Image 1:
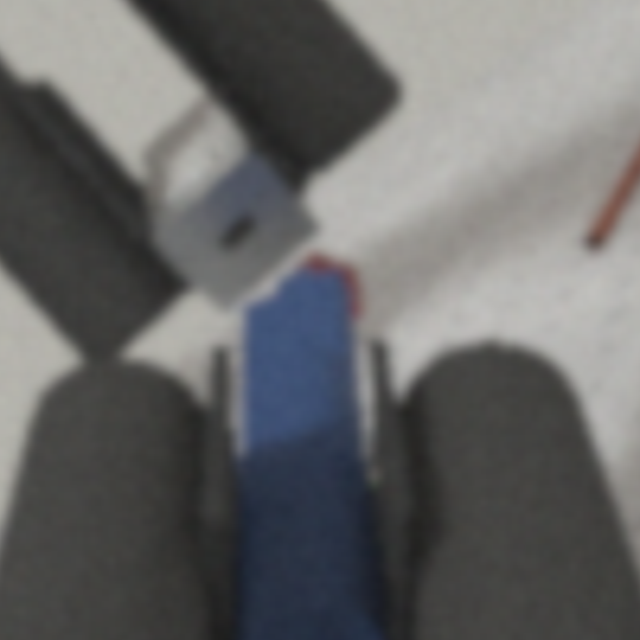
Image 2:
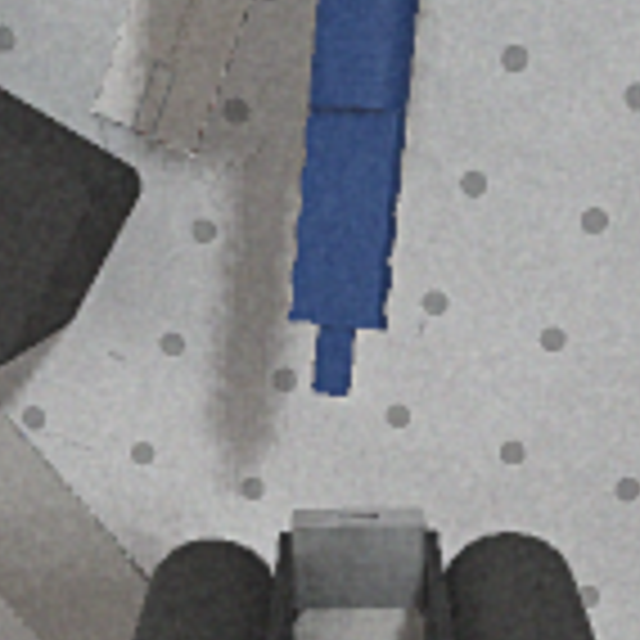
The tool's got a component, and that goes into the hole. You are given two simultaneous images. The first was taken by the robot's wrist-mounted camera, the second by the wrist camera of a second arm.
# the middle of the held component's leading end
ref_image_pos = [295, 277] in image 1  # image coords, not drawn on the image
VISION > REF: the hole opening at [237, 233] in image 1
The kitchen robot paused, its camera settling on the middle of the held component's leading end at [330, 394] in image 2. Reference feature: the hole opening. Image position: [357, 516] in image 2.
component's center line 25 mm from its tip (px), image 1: [301, 395]
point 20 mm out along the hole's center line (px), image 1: [256, 294]
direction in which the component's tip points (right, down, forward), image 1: [0.04, -0.34, 0.94]
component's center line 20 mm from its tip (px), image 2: [351, 173]
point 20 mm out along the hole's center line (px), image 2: [352, 293]
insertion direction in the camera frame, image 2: [0.03, 0.99, 0.15]
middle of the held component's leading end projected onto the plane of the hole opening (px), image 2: [333, 510]
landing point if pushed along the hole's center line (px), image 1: [283, 246]

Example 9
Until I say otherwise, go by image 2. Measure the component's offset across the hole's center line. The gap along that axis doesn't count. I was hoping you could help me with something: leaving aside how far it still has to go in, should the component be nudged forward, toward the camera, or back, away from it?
forward

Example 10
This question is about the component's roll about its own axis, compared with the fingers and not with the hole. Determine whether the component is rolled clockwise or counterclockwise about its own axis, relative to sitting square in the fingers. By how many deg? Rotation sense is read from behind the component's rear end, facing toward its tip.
Hard to tell from this view: somewhere between 15.0° counterclockwise and 53.0° counterclockwise. A closer look or another angle would help.

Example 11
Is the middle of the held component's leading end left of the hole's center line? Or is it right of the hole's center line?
left

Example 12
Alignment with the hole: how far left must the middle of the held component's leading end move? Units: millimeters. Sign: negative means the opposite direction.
-2.2

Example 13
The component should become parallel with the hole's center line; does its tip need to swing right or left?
right

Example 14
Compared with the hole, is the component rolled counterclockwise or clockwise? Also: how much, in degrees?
Can't tell exactly from this view: probably between 50.0° clockwise and 12.0° clockwise. I'd look again from closer, or from another side.
